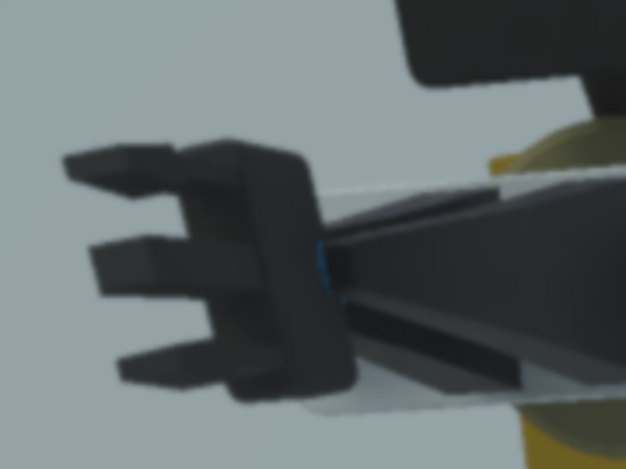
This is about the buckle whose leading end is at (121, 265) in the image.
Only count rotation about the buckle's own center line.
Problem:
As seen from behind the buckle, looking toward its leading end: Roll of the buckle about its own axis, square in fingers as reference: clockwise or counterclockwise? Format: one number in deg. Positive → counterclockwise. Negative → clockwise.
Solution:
-6
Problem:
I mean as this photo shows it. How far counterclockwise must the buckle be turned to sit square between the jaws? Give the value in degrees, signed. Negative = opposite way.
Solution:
-6
